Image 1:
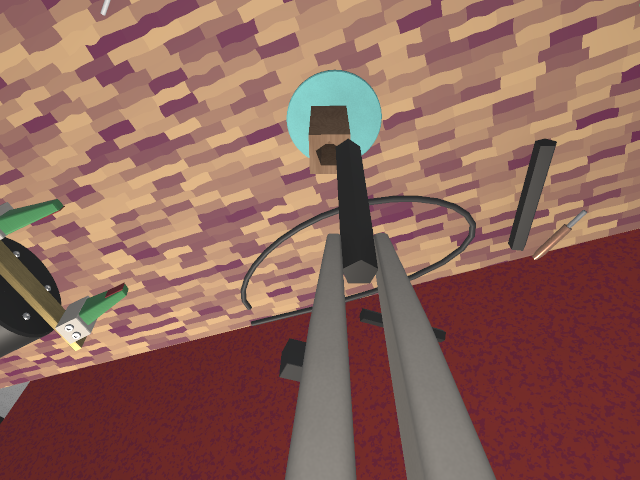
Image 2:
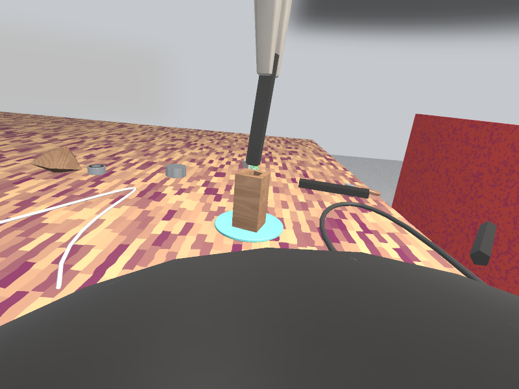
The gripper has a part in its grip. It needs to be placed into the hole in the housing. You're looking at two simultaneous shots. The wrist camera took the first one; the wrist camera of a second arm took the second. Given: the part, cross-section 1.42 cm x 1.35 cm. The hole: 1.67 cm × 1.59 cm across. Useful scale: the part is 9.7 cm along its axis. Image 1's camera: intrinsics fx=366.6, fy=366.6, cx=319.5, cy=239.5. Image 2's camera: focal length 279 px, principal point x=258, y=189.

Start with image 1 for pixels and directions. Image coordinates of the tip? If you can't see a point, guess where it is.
x=347, y=150

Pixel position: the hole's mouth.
x=329, y=154

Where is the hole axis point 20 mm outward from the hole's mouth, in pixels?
x=329, y=170

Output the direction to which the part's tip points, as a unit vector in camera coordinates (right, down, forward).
[0.01, -0.68, 0.74]

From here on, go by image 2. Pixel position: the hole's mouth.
x=253, y=173

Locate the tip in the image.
x=252, y=164

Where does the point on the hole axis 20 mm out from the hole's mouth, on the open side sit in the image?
x=255, y=151

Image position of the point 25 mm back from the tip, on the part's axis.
x=256, y=138

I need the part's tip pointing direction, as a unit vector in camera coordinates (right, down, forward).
[-0.17, 0.93, 0.34]

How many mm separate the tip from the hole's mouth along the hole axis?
5.7 mm

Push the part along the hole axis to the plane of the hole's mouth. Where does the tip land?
x=252, y=169

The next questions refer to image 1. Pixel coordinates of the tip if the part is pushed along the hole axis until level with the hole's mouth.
x=347, y=146

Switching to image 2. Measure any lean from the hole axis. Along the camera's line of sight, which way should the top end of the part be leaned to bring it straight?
Away from the camera

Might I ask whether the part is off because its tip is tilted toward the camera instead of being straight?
No

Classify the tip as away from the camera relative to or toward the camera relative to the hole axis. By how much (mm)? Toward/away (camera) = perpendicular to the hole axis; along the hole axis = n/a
11.8 mm away

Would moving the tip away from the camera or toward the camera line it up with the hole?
toward

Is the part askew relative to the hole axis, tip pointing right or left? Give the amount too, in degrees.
4° left

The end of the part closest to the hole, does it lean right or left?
It leans left.
